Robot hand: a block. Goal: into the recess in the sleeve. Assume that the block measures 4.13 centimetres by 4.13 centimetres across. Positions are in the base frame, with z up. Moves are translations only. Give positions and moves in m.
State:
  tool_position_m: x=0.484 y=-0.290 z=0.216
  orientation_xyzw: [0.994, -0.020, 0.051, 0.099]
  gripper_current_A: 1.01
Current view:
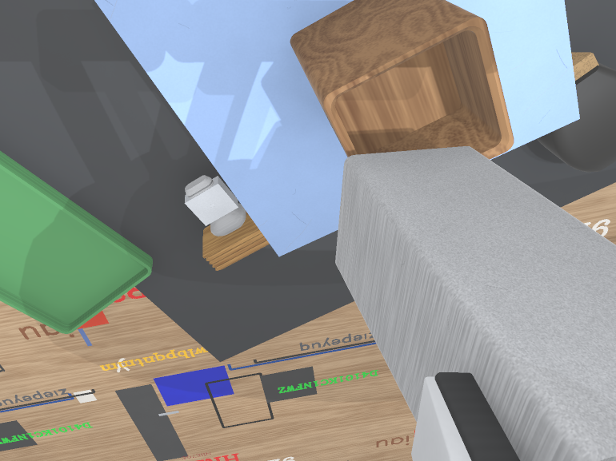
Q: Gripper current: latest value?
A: 1.01 A
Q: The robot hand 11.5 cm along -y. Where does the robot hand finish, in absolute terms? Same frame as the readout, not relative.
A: x=0.484 y=-0.405 z=0.216
